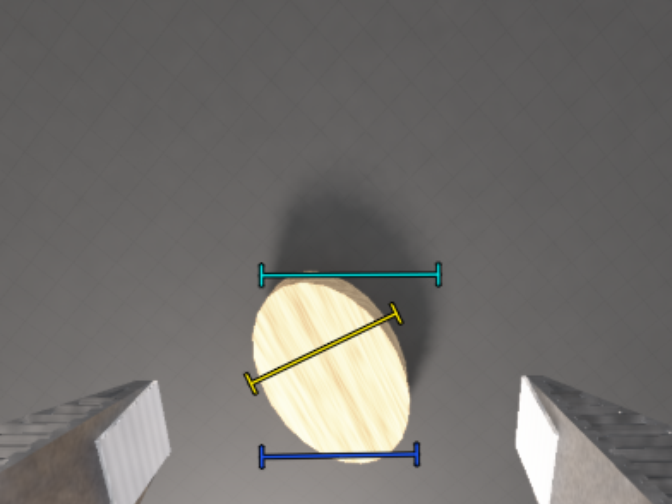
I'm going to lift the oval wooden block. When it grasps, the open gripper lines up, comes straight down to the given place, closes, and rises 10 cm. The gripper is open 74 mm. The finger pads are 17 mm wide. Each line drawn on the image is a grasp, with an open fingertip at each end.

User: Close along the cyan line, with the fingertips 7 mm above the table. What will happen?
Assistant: A finger catches its edge, and pushes it aside.
